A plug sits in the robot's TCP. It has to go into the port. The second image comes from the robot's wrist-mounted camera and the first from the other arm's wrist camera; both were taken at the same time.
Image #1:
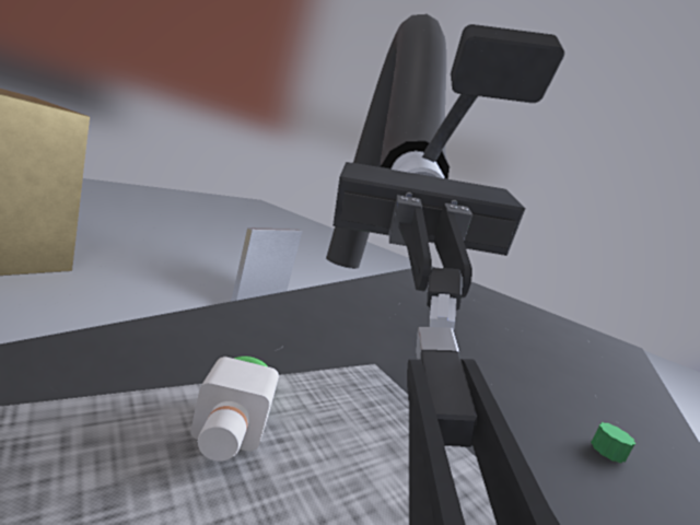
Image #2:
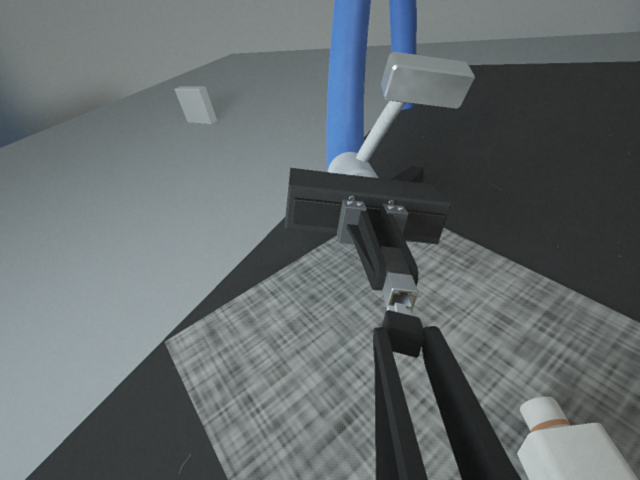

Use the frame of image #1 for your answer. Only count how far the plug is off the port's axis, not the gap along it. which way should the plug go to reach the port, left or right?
left
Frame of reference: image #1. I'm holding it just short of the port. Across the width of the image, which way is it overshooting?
To the right.
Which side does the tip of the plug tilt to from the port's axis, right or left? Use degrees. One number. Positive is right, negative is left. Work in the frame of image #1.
-13
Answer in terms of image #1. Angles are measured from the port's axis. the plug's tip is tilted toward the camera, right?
no
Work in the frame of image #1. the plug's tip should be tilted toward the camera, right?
yes
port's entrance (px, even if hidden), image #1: (433, 340)
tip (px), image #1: (441, 324)
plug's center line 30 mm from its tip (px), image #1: (445, 281)
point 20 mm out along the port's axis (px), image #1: (428, 315)
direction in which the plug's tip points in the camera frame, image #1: [-0.23, 0.66, -0.72]
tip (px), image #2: (397, 313)
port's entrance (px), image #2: (402, 300)
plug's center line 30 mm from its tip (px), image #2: (403, 338)
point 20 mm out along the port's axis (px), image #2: (410, 324)
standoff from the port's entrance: 12.1 mm
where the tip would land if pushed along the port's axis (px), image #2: (393, 299)
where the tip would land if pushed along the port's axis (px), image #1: (445, 340)
